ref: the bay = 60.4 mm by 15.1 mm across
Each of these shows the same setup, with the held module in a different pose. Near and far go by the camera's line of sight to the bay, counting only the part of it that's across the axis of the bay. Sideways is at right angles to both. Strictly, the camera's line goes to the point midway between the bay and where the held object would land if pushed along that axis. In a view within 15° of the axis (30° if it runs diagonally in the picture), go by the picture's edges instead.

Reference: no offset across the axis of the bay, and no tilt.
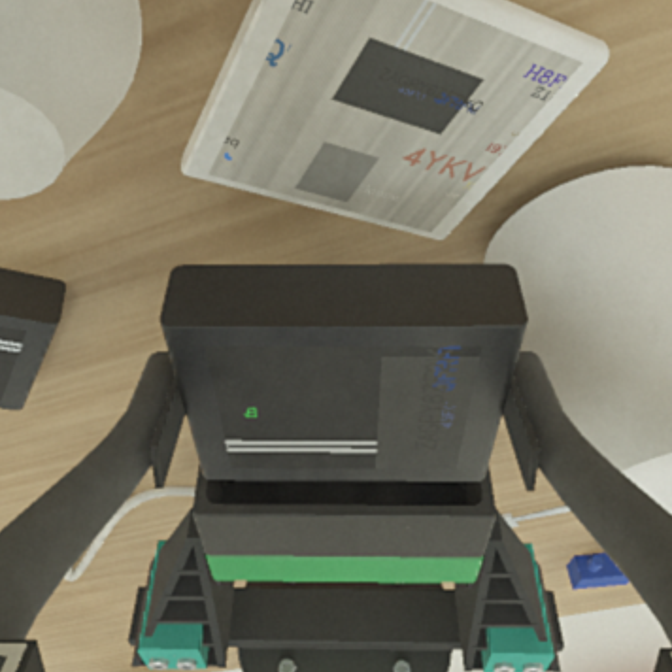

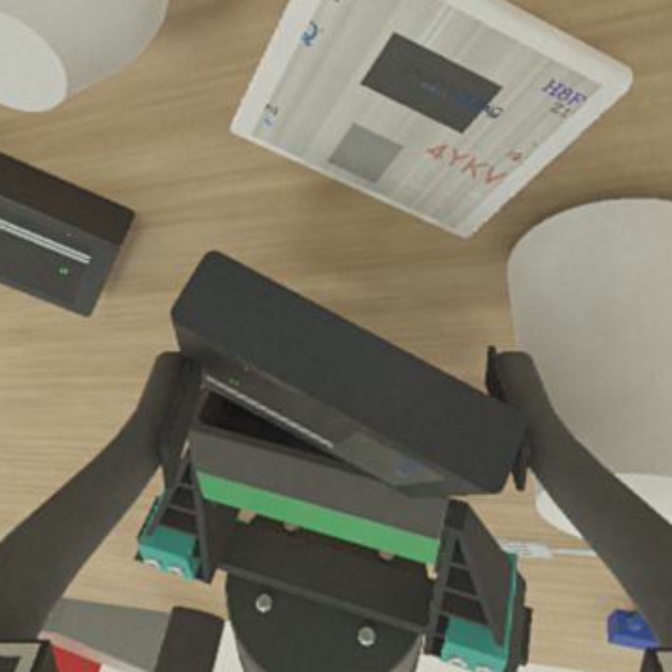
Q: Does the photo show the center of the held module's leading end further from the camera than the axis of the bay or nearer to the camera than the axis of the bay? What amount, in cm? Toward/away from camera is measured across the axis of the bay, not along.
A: Nearer, 0.4 cm
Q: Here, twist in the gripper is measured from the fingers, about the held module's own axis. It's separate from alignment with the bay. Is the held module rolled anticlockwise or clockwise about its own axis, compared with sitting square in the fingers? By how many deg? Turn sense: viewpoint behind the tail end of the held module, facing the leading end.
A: Clockwise, 26.7 degrees
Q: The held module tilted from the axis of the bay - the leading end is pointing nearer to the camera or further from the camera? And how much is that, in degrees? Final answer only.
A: Further, 25.8 degrees
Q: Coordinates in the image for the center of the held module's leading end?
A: (312,408)
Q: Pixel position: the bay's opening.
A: (321,426)

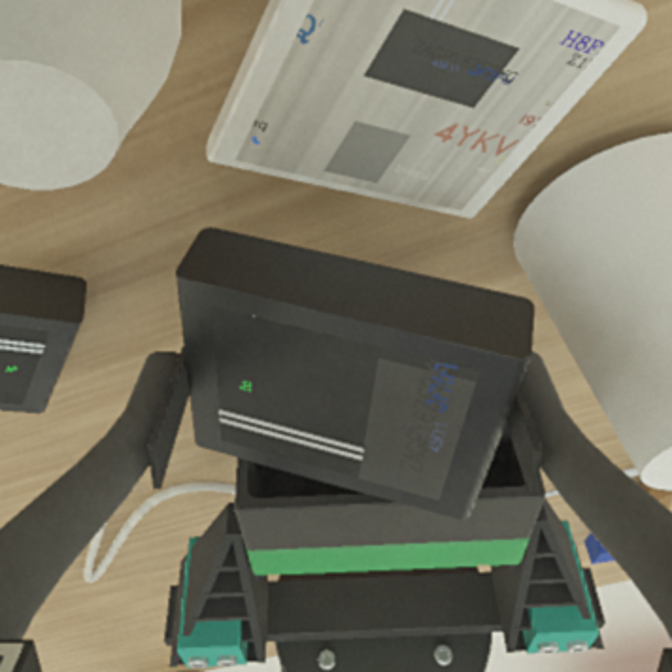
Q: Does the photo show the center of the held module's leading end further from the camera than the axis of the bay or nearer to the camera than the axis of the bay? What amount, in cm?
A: Nearer, 0.1 cm
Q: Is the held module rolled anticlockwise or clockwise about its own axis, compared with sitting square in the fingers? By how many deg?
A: Clockwise, 14.2 degrees
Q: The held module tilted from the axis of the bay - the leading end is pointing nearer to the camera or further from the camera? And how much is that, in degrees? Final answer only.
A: Nearer, 3.6 degrees
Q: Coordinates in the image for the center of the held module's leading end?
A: (334,453)
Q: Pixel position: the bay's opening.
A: (385,459)

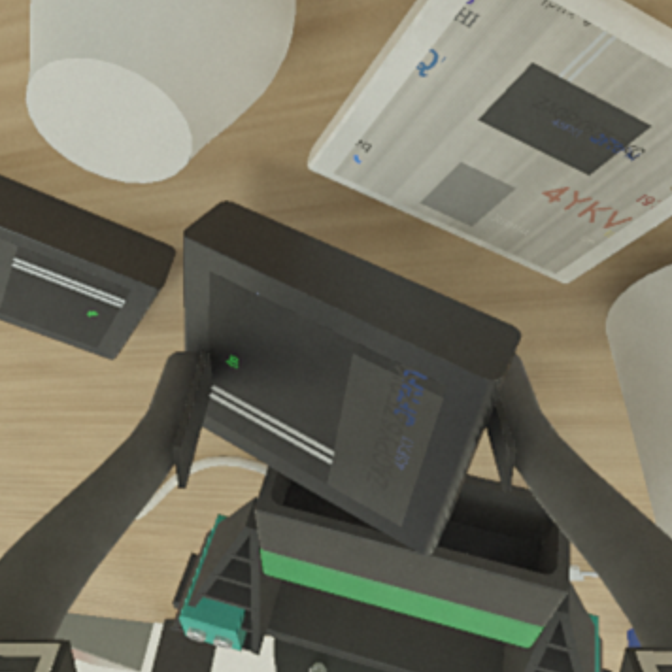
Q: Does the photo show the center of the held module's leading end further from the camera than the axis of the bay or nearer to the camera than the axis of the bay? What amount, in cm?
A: Further, 0.3 cm
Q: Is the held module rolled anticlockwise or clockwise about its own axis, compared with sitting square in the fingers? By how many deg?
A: Clockwise, 28.5 degrees
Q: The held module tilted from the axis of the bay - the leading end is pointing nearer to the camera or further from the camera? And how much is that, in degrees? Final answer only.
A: Nearer, 8.0 degrees
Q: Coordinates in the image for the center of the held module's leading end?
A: (314,458)
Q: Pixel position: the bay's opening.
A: (413,504)

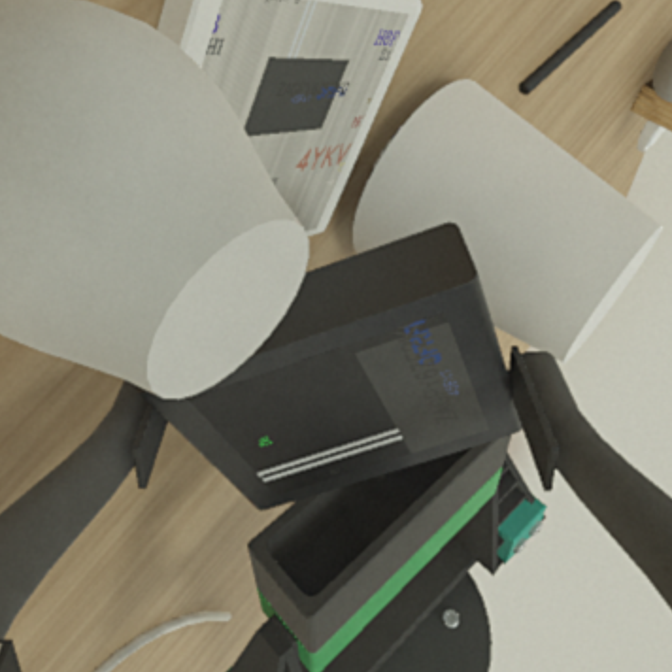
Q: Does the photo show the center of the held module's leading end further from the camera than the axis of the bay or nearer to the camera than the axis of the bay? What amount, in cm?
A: Further, 0.3 cm
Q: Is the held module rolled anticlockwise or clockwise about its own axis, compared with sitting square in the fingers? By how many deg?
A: Anticlockwise, 9.7 degrees
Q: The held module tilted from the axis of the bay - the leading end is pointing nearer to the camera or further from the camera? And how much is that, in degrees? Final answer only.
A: Further, 5.2 degrees
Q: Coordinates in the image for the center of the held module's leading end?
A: (380,443)
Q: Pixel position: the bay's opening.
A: (390,477)

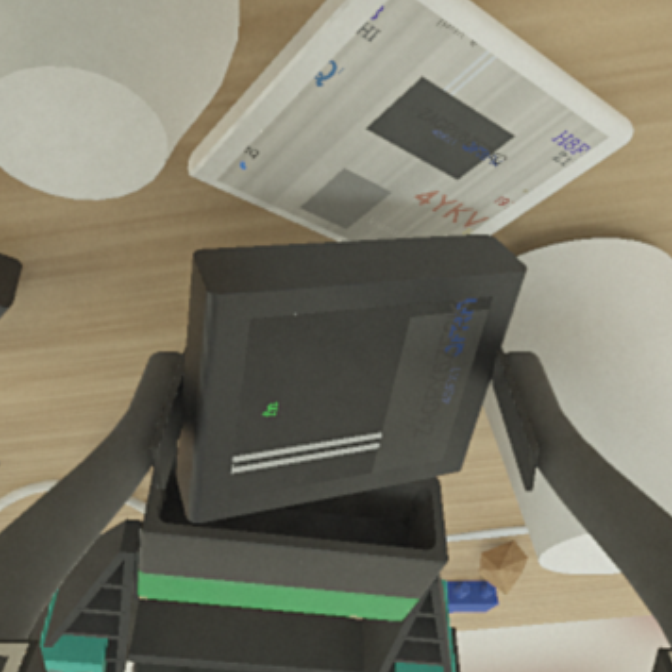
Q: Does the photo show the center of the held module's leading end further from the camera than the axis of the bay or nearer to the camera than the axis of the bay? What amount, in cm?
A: Further, 0.1 cm
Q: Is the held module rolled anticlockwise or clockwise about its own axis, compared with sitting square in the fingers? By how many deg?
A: Anticlockwise, 21.8 degrees
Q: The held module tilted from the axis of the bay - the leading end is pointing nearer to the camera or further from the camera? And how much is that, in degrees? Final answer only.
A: Nearer, 14.1 degrees
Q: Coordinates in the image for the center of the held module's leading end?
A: (325,470)
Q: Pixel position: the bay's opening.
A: (301,502)
